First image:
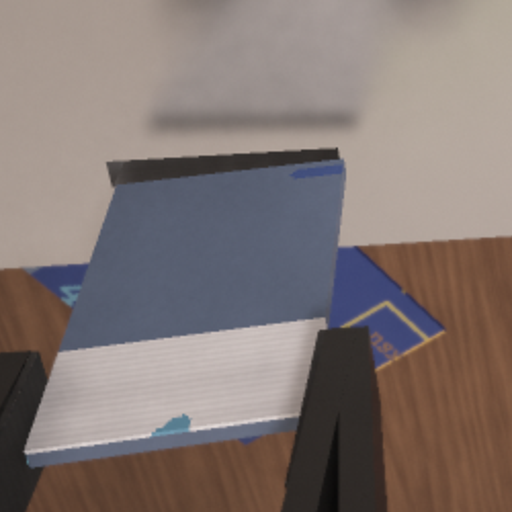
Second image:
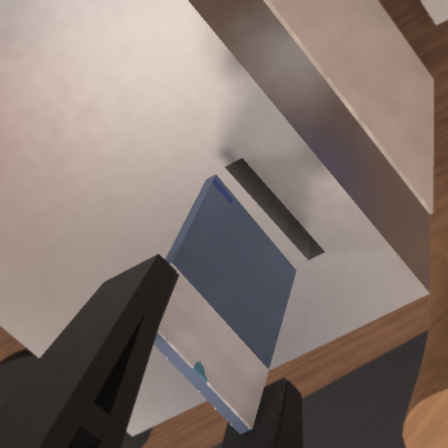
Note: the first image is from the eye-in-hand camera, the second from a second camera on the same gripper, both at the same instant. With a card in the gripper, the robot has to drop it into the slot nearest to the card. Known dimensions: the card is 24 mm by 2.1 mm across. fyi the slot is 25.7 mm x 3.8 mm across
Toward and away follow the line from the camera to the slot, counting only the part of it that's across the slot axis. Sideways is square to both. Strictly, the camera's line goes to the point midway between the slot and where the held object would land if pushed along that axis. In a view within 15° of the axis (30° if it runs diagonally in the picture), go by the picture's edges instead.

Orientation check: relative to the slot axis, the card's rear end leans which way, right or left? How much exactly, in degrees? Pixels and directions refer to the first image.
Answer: right, 4°
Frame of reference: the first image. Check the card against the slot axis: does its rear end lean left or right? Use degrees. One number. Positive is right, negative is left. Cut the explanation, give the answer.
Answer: 4
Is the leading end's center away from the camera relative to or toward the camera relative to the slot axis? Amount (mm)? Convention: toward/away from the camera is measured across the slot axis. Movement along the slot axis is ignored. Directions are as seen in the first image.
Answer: toward, 3.1 mm
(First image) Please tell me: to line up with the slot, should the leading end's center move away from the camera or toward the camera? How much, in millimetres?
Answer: away, 3.1 mm
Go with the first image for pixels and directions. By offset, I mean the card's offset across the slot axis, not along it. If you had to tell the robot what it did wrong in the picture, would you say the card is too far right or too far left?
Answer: I'd say it's too far right.
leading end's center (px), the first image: (233, 177)
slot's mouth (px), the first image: (225, 167)
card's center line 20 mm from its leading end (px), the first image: (198, 327)
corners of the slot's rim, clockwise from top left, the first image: (105, 161), (338, 147), (342, 173), (112, 187)
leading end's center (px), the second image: (252, 225)
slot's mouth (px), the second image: (276, 210)
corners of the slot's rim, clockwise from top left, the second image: (224, 167), (242, 157), (325, 252), (308, 260)
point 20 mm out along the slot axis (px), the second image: (253, 298)
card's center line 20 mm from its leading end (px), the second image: (219, 312)
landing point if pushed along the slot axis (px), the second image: (258, 208)
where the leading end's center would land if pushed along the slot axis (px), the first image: (242, 149)
